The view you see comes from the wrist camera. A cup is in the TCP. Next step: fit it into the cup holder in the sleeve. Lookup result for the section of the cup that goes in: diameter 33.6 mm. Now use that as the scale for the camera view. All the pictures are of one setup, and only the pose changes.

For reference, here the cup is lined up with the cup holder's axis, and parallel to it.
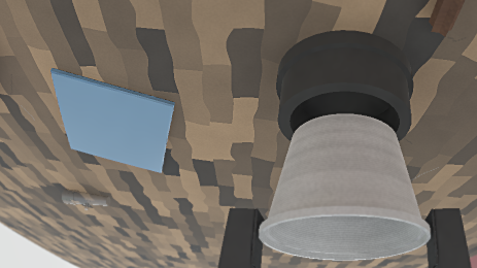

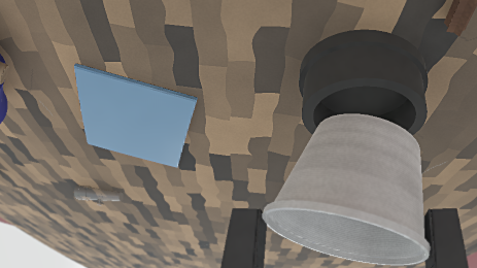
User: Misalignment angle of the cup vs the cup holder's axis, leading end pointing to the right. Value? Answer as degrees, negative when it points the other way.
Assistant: 13
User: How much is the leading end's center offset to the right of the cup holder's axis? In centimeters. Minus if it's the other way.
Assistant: 0.06
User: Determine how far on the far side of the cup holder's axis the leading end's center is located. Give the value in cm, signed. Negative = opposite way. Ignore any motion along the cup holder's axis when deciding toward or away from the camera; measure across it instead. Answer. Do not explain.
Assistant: -0.58
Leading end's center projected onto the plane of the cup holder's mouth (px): (366, 108)
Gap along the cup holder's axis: 1.40 cm

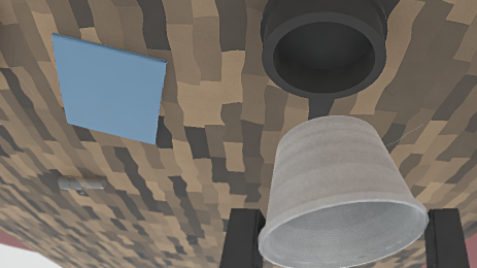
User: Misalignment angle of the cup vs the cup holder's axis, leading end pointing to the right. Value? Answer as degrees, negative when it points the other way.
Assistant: -7
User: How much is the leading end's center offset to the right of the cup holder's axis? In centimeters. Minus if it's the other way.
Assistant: 0.09
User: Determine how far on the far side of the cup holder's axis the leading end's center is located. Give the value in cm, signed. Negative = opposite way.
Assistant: 0.97
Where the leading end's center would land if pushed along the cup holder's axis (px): (326, 79)
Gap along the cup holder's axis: 3.05 cm

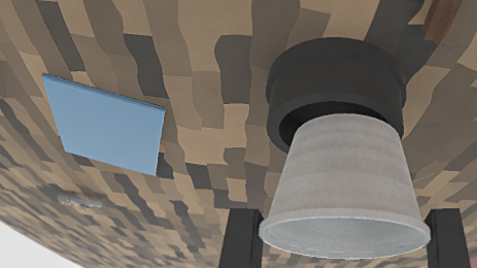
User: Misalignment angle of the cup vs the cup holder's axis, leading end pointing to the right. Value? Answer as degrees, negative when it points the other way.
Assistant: 1
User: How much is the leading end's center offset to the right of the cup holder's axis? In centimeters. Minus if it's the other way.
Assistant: 0.39
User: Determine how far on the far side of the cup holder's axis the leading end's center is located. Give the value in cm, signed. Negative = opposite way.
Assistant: 0.04
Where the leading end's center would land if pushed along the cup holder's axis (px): (347, 135)
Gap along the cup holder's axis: 0.28 cm

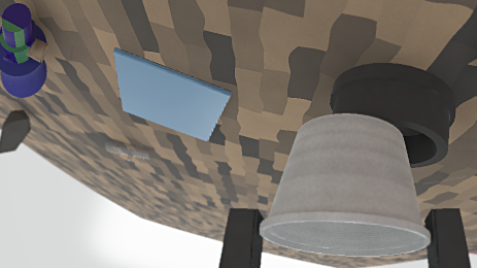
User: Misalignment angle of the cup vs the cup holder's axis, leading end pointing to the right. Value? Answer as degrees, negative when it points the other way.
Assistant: -7
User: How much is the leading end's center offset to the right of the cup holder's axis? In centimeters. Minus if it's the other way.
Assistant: -1.27
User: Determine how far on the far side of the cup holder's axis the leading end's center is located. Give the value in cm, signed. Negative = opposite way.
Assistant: -1.68
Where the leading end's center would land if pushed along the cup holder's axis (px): (354, 119)
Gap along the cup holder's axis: 0.77 cm

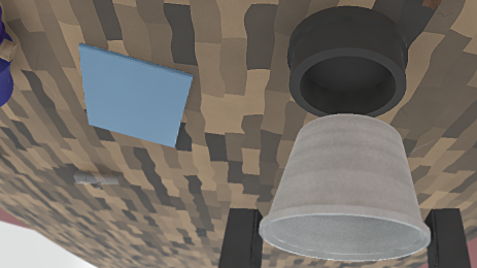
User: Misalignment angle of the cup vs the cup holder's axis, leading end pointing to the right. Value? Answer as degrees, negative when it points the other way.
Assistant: 3
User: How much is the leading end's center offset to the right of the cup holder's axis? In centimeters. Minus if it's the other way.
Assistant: 0.05
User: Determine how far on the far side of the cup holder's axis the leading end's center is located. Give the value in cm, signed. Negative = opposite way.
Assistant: -0.65
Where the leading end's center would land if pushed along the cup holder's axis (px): (349, 77)
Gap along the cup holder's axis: 2.74 cm
